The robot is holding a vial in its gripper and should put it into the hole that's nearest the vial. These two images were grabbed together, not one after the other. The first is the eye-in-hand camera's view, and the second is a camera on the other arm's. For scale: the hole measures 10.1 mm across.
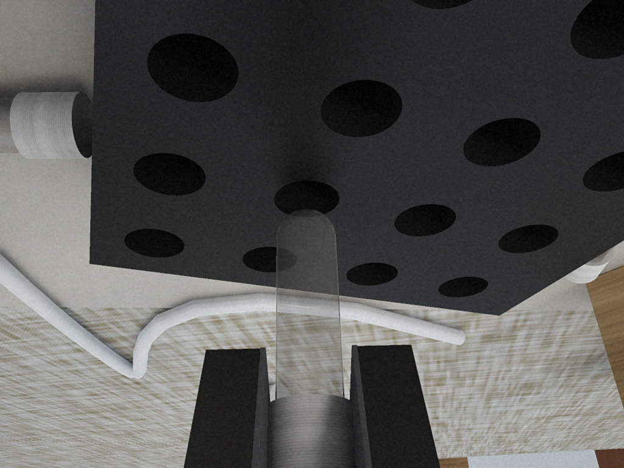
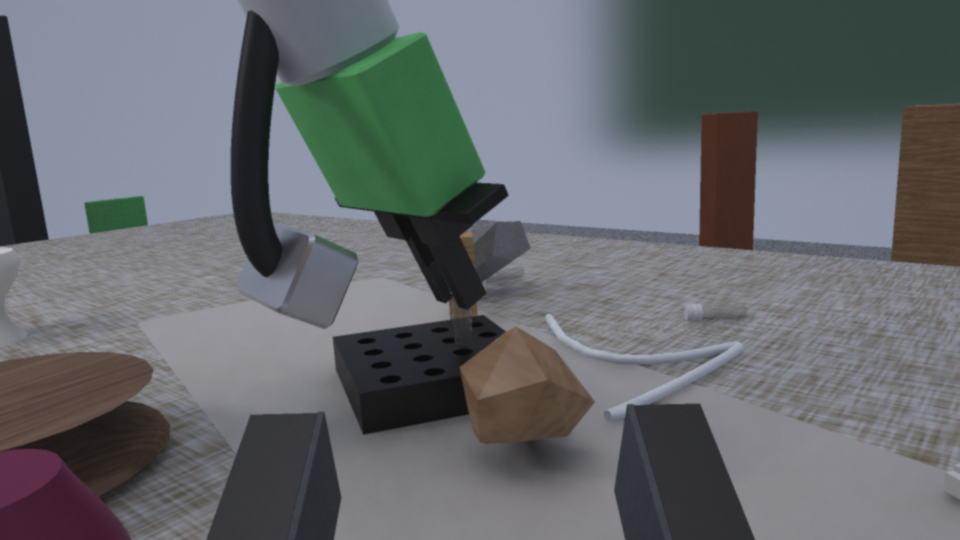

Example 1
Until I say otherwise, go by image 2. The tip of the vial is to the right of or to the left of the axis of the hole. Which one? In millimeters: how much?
0.7 mm right

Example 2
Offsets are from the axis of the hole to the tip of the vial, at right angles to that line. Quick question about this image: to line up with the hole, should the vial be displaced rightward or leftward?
It should be displaced leftward.

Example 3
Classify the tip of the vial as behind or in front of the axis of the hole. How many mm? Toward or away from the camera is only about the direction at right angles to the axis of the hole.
0.3 mm behind

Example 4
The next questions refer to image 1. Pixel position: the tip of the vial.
[305, 213]

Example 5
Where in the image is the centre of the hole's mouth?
[306, 199]

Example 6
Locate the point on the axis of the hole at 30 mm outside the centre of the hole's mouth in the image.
[311, 397]

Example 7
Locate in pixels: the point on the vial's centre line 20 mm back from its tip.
[308, 339]

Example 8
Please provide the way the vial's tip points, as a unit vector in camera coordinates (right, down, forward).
[-0.03, -0.86, 0.51]

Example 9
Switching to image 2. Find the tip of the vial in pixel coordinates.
[464, 347]

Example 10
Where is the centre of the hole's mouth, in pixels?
[462, 351]

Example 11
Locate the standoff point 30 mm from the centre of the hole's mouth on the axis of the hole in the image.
[459, 293]

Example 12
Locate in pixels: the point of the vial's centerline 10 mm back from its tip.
[462, 328]

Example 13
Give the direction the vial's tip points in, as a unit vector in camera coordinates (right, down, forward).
[0.05, 0.98, 0.21]

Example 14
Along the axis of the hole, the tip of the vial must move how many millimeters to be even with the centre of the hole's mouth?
2.1 mm

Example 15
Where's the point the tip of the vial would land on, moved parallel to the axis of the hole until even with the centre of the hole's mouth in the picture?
[464, 351]

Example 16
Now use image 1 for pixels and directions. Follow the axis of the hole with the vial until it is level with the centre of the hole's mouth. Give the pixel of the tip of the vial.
[305, 202]
